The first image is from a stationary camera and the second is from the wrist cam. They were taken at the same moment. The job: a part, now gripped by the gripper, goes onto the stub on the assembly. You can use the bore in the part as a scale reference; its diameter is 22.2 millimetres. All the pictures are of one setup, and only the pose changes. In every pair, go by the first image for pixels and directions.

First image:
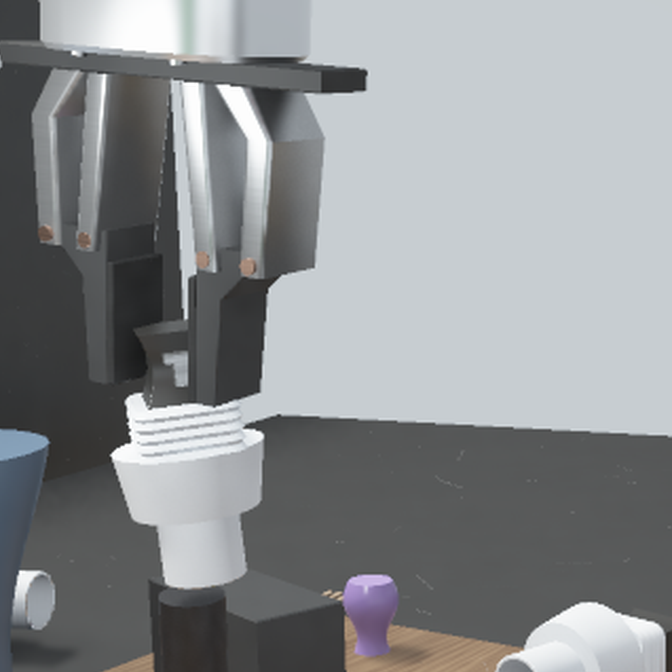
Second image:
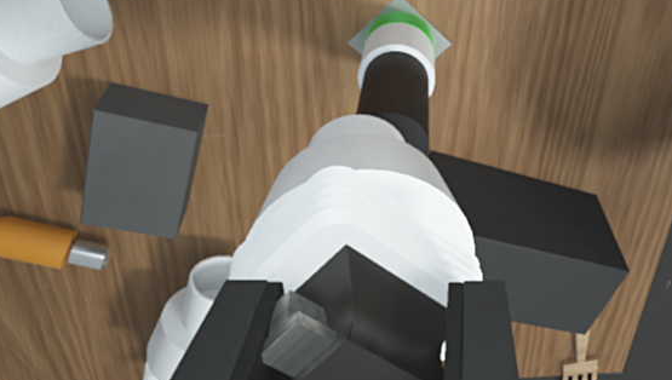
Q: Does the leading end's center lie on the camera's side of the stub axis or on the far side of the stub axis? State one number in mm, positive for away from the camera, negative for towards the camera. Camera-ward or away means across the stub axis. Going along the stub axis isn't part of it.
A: -6.2

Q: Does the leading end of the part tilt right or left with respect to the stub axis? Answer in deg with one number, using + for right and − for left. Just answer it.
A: 5.1

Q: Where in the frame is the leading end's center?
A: [206, 576]

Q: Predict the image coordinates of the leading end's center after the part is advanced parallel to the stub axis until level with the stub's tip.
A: [207, 601]

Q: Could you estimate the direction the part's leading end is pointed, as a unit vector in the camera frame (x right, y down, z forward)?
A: [0.10, 0.97, 0.23]

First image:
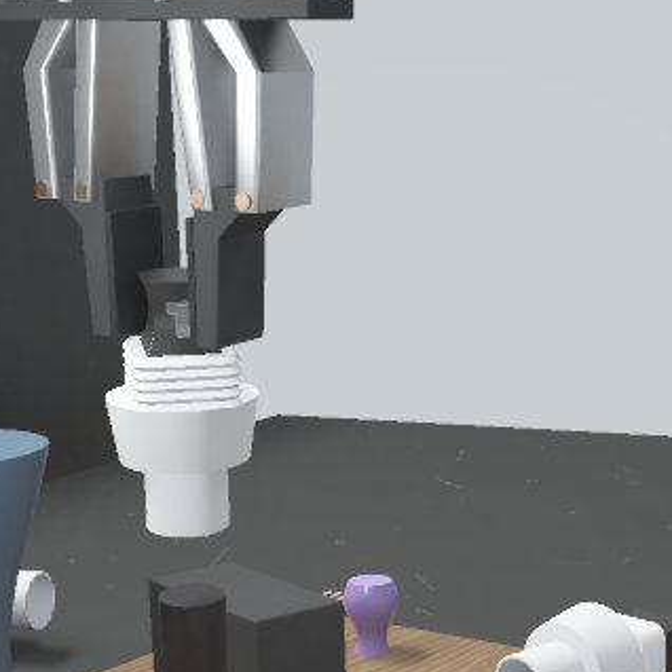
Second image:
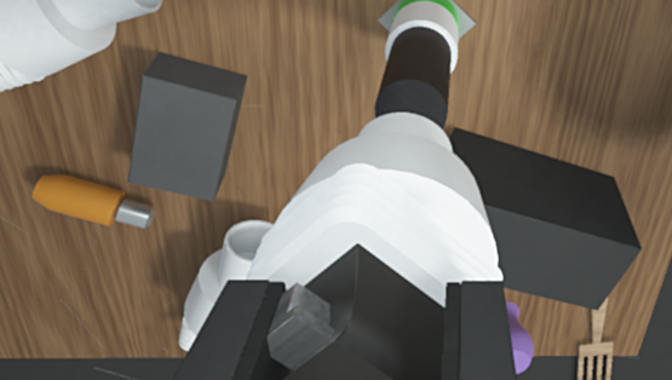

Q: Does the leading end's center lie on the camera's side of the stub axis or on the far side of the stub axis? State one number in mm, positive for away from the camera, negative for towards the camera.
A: 0.0

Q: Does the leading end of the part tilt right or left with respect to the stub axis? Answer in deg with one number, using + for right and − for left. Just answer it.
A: 0.0

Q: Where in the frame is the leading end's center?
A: [188, 525]

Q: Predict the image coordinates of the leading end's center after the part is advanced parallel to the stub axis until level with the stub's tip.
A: [191, 595]

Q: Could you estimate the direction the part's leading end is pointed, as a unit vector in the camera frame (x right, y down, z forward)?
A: [0.00, 0.96, 0.28]

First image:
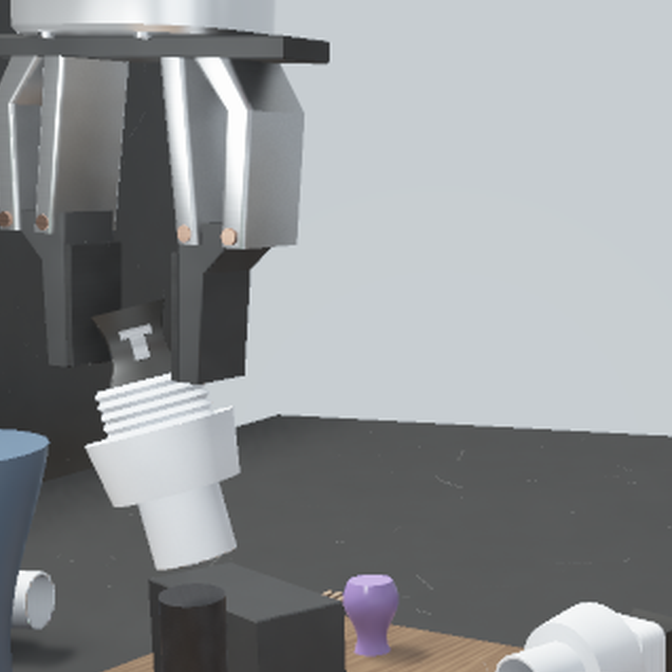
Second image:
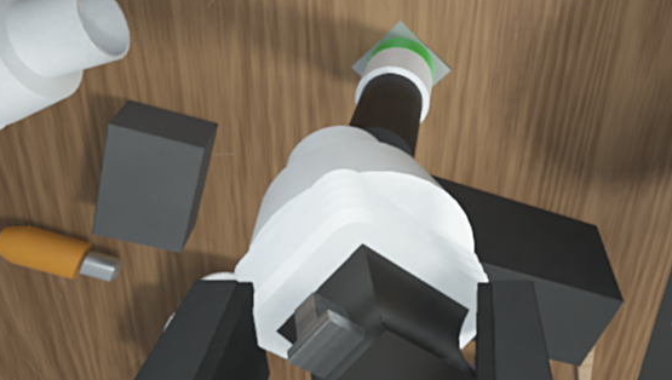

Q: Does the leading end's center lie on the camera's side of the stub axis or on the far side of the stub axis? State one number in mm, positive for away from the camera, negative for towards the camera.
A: -8.7

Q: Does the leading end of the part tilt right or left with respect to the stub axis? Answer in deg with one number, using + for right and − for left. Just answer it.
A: 13.0

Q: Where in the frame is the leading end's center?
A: [197, 558]

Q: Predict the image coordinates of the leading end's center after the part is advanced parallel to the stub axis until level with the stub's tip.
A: [199, 604]

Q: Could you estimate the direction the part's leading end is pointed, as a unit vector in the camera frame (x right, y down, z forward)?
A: [0.25, 0.96, 0.11]
